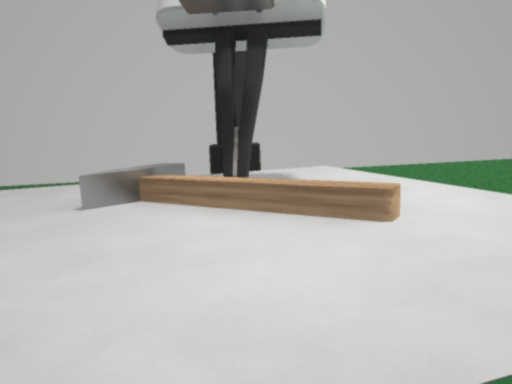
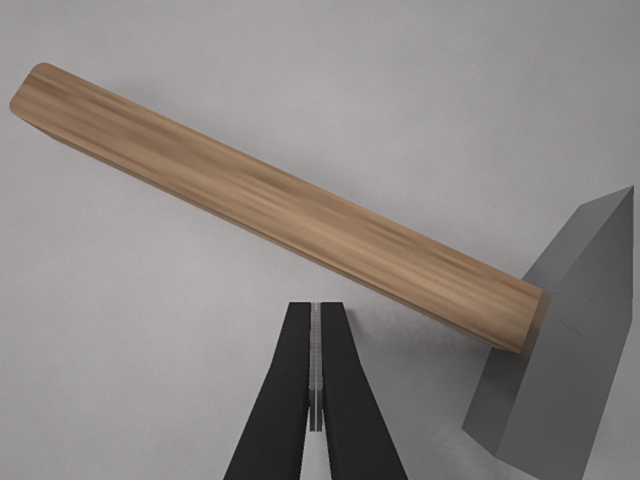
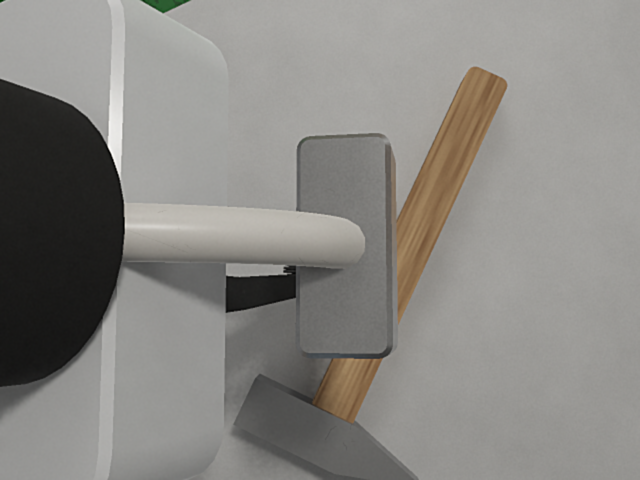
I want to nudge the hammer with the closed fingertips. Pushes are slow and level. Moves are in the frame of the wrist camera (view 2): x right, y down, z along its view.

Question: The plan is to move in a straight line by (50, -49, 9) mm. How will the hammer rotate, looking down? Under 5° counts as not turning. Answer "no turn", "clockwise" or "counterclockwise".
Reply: clockwise

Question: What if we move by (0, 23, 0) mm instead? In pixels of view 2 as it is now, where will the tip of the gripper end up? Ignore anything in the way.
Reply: (315, 392)
